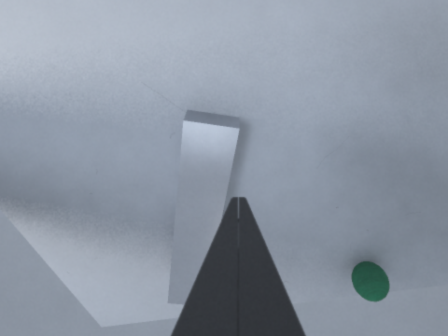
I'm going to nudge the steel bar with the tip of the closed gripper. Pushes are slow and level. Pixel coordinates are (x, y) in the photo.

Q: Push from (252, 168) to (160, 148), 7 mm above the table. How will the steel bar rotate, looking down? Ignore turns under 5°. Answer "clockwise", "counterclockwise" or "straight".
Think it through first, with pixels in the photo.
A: In the photo, it goes mostly left.
The center of mass is at (197, 226).
The push's line passes above the center of mass.
Pushing left, above the center of mass, turns it counterclockwise.
Answer: counterclockwise
